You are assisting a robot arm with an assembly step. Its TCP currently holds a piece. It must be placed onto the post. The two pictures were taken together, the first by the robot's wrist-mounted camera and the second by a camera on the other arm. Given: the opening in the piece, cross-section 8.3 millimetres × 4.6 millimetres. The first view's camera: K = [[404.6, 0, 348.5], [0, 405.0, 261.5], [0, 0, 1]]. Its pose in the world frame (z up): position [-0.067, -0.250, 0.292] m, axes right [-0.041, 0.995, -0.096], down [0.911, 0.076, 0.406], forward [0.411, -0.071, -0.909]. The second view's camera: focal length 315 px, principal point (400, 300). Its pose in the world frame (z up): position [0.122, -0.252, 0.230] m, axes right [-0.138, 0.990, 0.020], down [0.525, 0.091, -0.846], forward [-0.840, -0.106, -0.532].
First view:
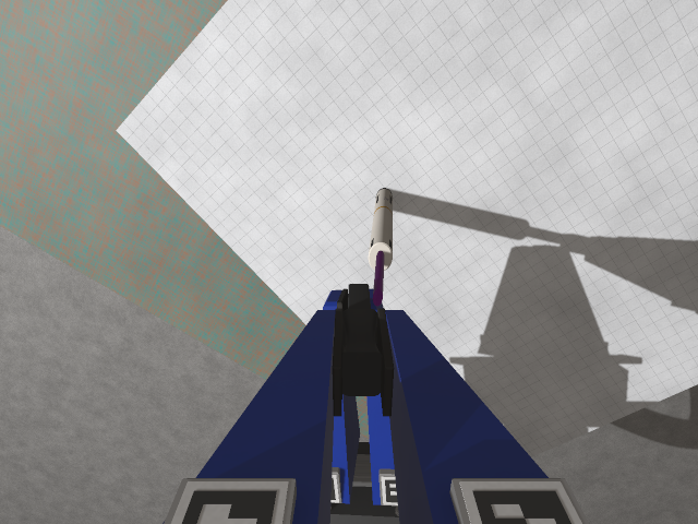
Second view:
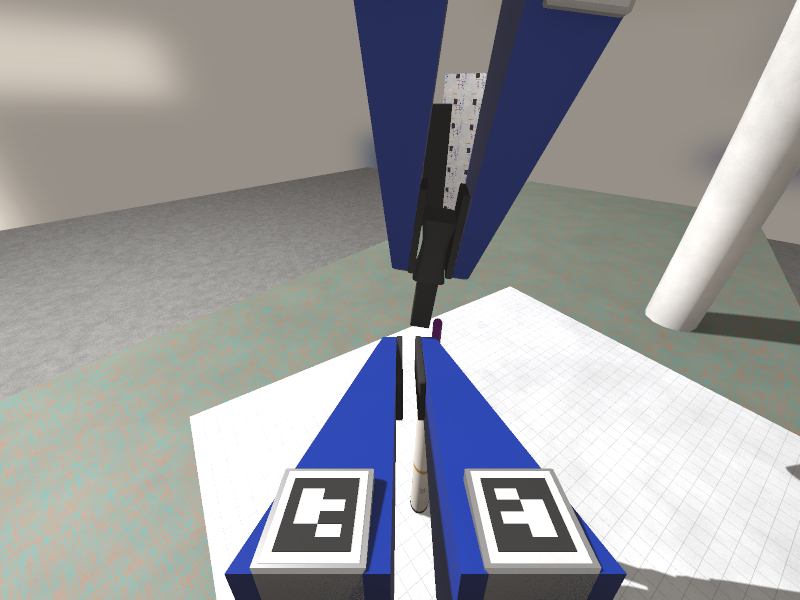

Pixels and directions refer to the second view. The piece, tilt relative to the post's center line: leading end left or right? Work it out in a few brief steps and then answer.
Leading end at (420, 319)
30 mm back along its center line: (431, 255)
If it were straight, that would be at (424, 254)
The difference has a component of 7.7 px right
At about 2.65 px/mm, that's 7.7 / 2.65 = 2.9 mm
Its tail end leans asin(2.9 / 30) = 6° that way, so its leading end points left
Final answer: left
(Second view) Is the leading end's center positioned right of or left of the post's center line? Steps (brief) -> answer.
Leading end at (420, 319), post at (437, 323)
Gap along the axis ≈ 1.1 mm
Pushed straight on, it lands at (419, 321)
Its miss has a component of 17.9 px left
Scale that way ≈ 2.34 px/mm
Offset = 17.9 / 2.34 = 7.6 mm
Final answer: left
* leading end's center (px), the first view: (358, 296)
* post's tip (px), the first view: (377, 297)
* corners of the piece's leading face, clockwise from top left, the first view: (348, 283), (368, 283), (368, 309), (348, 309)
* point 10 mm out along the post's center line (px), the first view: (376, 310)
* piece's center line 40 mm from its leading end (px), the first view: (361, 361)
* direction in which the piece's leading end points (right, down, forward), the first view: [0.00, -0.42, 0.91]
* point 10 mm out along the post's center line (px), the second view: (439, 303)
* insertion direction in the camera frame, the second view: [-0.02, 0.85, 0.53]
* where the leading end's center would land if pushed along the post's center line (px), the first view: (358, 295)
